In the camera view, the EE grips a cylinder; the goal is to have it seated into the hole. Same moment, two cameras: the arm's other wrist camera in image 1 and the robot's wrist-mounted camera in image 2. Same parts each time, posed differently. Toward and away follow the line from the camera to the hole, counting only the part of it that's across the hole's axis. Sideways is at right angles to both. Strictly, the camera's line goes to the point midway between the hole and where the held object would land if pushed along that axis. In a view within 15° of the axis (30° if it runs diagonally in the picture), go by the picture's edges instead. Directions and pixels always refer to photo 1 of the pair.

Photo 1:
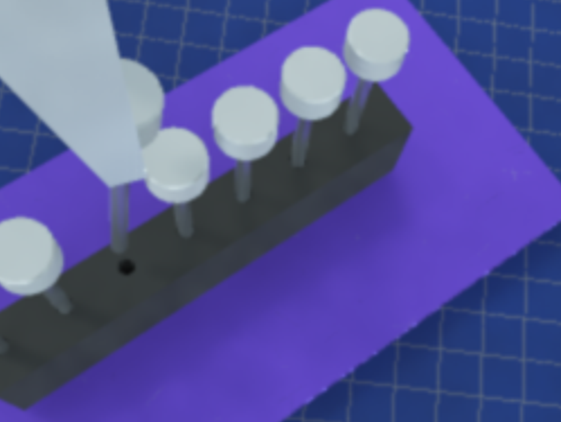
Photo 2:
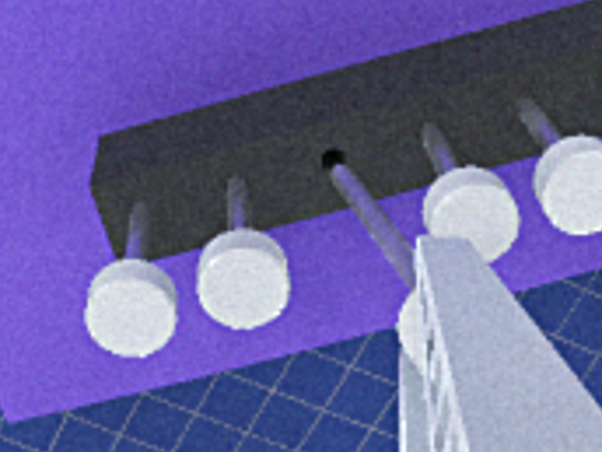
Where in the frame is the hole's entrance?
(126, 266)

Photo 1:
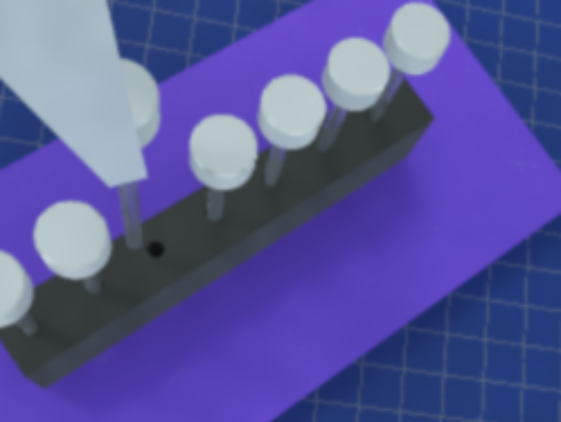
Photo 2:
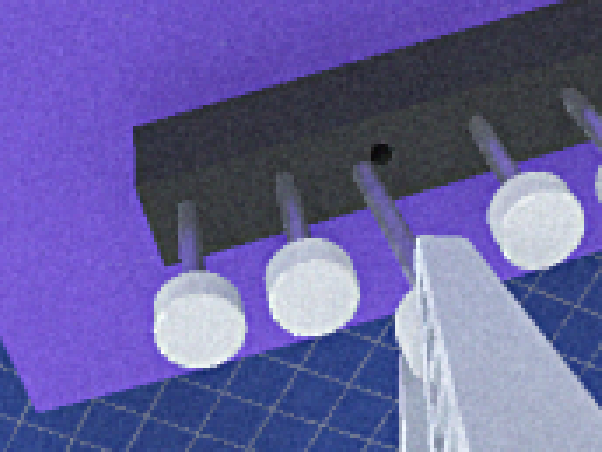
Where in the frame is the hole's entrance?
(155, 248)

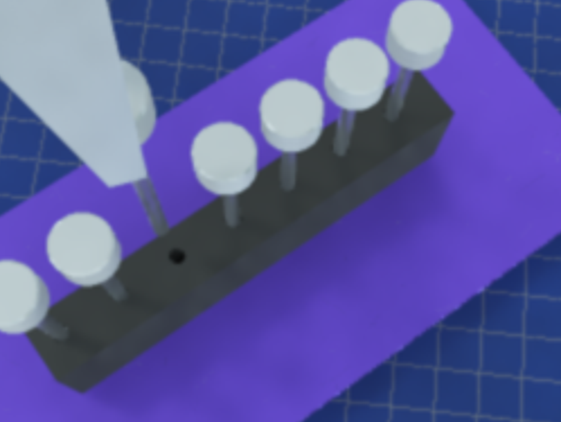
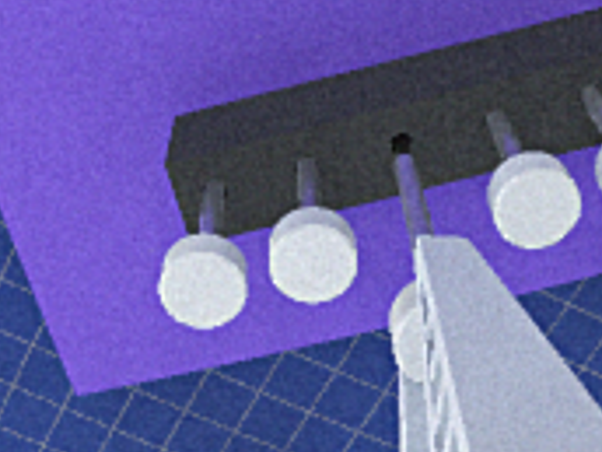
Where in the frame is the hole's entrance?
(177, 256)
